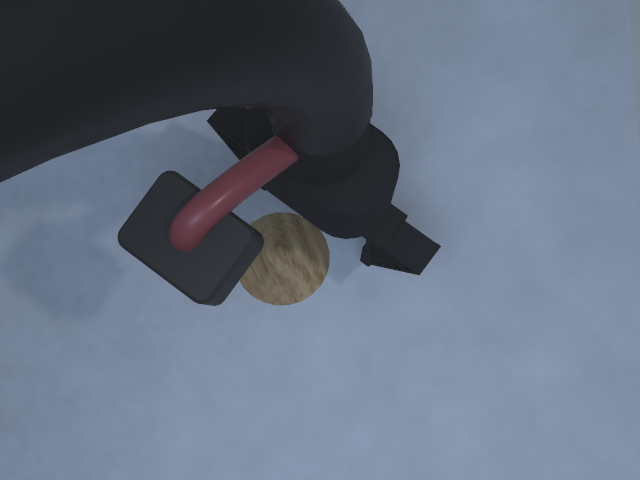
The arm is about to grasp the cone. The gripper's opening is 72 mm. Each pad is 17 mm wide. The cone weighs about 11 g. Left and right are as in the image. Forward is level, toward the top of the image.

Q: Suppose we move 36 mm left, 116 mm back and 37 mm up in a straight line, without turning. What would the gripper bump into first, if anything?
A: Nothing
